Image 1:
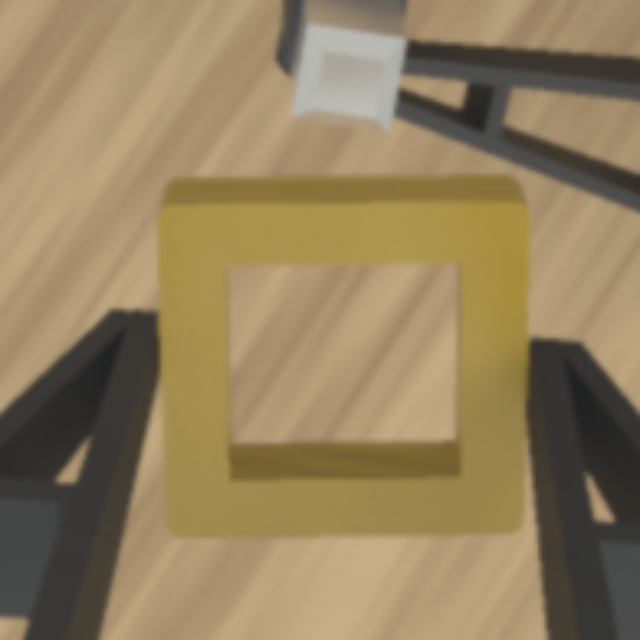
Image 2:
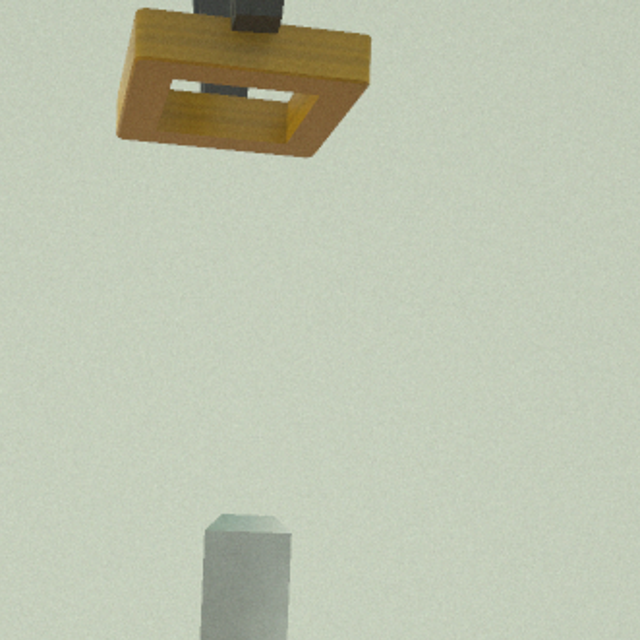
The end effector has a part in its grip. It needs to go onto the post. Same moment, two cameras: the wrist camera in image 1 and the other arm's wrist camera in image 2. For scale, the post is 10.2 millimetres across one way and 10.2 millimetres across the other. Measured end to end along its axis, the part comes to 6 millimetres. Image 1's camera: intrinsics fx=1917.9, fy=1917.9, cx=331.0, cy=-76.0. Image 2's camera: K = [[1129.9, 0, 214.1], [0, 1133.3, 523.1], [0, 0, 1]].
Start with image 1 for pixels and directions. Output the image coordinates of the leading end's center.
(343, 339)
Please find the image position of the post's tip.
(349, 85)
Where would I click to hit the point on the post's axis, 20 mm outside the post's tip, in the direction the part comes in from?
(353, 157)
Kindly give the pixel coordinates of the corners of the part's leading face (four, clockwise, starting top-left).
(161, 175), (522, 172), (516, 495), (170, 499)
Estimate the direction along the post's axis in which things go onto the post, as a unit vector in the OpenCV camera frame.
[-0.01, -0.25, 0.97]
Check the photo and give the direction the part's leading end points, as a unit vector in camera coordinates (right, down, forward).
[-0.01, -0.25, 0.97]
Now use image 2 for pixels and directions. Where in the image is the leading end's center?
(233, 114)
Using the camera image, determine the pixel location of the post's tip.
(247, 515)
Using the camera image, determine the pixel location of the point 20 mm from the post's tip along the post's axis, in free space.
(254, 351)
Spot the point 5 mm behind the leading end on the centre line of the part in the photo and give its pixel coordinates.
(235, 73)
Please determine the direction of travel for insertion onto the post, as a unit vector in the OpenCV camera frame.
[-0.04, 1.00, 0.00]
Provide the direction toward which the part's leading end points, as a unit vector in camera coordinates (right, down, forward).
[-0.04, 1.00, 0.00]
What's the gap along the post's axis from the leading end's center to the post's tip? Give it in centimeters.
4.9 cm
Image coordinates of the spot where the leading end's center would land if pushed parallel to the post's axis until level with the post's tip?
(216, 514)
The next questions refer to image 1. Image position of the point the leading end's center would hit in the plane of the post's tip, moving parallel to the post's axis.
(334, 118)
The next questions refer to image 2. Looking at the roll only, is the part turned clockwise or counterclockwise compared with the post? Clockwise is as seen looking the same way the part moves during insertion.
counterclockwise
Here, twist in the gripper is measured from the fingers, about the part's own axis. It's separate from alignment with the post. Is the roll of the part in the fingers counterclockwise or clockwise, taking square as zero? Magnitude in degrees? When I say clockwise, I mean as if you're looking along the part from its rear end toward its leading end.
counterclockwise, 3.6 degrees
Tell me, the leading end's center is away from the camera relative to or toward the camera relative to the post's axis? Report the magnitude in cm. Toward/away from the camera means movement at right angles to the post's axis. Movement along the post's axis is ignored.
away, 0.1 cm
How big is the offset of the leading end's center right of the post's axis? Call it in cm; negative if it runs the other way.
-0.4
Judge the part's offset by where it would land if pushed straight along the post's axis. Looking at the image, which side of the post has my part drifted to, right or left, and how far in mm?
Left, 4 mm
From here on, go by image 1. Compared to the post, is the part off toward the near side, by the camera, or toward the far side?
Toward the far side, 4 mm.
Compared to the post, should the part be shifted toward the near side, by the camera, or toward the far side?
Toward the near side, 4 mm.
